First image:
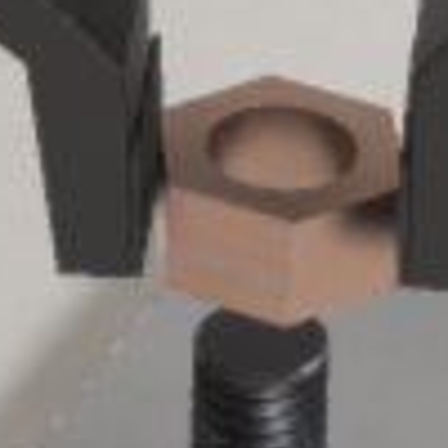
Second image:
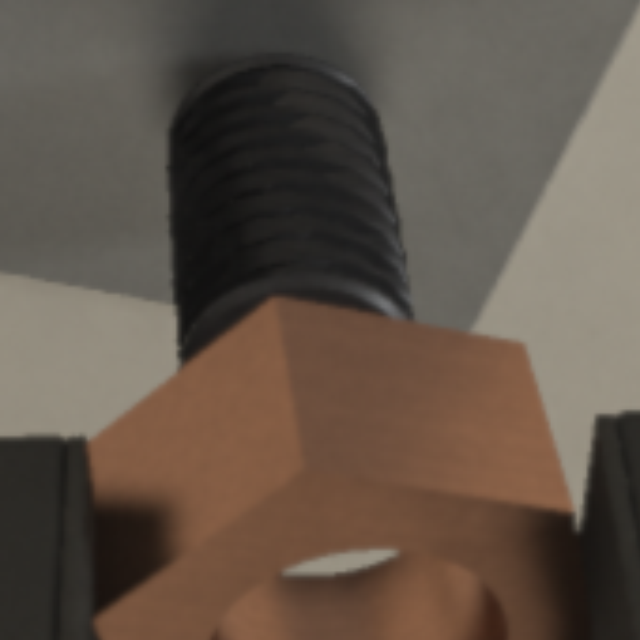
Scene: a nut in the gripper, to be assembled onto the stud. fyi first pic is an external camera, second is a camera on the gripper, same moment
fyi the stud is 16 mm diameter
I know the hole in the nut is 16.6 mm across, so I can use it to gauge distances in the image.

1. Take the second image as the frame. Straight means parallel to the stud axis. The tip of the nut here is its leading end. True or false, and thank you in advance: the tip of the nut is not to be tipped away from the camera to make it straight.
True
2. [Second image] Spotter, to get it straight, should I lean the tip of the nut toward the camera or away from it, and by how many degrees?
Toward the camera, 2°
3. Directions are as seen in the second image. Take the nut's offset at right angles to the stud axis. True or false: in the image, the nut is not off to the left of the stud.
True
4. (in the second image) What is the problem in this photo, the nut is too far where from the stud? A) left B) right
B
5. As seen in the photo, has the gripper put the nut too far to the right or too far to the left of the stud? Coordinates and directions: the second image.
It has put it too far to the right.
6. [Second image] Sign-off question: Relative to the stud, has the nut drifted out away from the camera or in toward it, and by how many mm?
In toward the camera, 2 mm
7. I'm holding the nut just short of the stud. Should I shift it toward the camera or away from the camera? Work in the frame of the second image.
I should shift it away from the camera.
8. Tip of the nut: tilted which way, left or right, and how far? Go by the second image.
3° to the left
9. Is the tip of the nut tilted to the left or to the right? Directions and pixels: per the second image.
The tip is tilted to the left.
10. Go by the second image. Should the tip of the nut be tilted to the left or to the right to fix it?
The tip should be tilted to the right.
